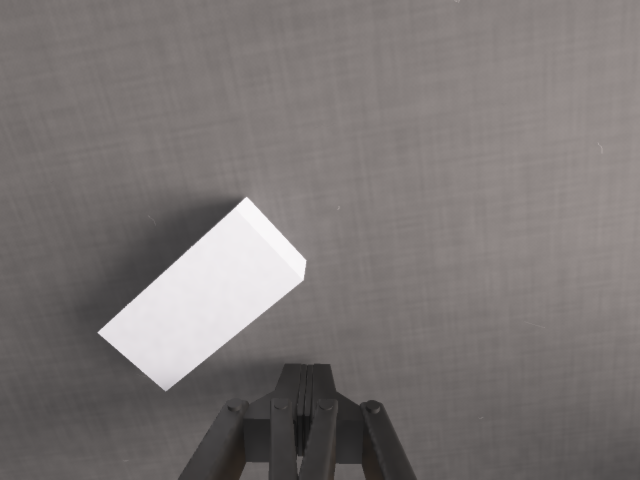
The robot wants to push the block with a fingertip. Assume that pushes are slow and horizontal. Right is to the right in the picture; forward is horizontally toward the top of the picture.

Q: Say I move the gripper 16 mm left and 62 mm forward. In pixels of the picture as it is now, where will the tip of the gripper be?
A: (260, 230)

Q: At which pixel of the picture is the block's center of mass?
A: (205, 295)

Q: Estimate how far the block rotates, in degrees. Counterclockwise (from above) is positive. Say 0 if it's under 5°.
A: 46
